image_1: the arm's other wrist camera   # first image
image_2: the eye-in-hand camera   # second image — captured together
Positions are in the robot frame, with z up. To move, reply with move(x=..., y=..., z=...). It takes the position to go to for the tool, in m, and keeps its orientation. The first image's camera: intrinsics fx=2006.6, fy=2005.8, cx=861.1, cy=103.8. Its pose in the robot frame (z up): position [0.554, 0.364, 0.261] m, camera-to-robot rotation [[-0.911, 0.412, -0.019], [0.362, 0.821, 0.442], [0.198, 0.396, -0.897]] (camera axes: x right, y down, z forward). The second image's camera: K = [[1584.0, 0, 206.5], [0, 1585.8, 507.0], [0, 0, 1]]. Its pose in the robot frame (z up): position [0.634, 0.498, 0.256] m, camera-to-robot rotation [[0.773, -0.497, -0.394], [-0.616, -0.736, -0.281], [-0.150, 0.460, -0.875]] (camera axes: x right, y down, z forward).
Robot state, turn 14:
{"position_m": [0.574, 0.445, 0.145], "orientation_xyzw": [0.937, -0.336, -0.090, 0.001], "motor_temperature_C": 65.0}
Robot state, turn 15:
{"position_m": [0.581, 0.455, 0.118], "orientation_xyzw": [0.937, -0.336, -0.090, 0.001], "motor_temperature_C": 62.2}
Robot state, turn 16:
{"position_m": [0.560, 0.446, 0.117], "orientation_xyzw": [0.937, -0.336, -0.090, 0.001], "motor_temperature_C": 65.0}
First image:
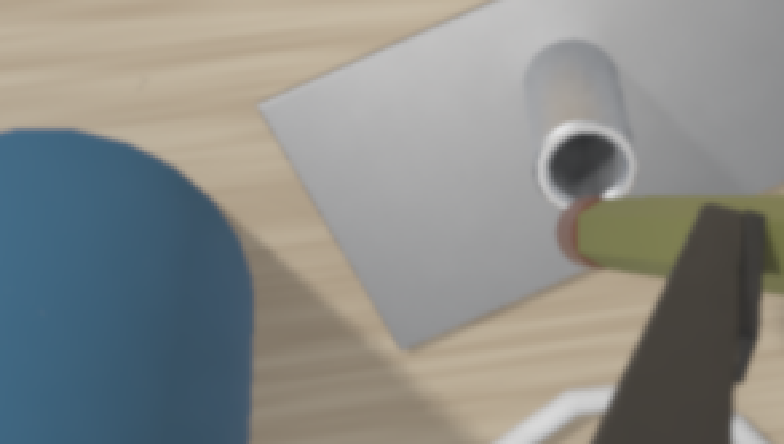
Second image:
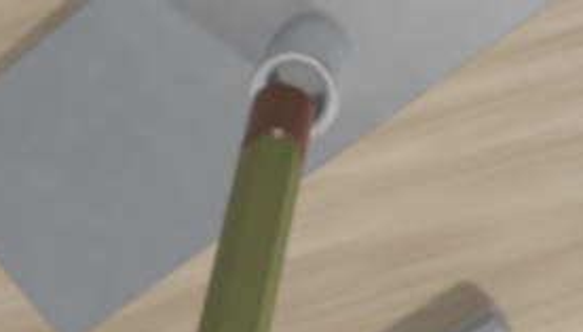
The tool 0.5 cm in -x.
move(x=0.555, y=0.446, z=0.117)
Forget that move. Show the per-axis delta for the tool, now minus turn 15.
[-0.021, -0.009, -0.001]
